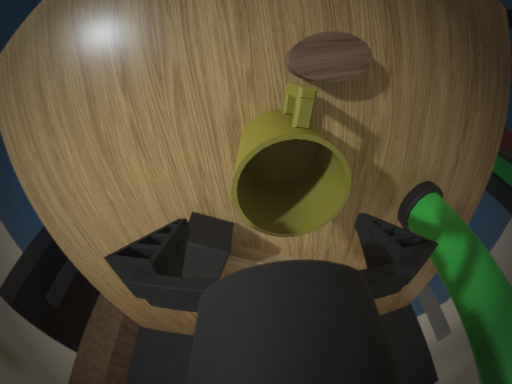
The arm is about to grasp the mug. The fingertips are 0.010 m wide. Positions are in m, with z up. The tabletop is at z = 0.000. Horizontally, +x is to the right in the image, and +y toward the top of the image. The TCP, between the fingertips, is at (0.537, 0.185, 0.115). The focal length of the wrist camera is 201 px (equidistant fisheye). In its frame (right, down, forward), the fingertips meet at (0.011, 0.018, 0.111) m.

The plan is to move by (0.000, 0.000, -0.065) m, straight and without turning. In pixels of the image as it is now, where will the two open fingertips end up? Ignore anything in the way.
(208, 172) and (325, 170)

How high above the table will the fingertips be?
0.050 m

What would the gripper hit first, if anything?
The mug

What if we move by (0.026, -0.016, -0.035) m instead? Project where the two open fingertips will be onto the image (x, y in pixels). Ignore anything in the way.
(237, 210) and (361, 206)

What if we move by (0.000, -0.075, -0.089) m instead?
(221, 221) and (307, 219)

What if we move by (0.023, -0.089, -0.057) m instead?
(240, 251) and (331, 246)

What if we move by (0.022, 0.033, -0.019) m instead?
(225, 157) and (385, 158)

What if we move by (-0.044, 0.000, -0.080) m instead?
(168, 166) and (273, 162)

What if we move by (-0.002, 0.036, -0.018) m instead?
(182, 155) and (355, 153)

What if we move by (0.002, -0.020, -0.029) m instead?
(206, 219) and (337, 215)

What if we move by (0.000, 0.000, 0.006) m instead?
(186, 232) and (359, 226)
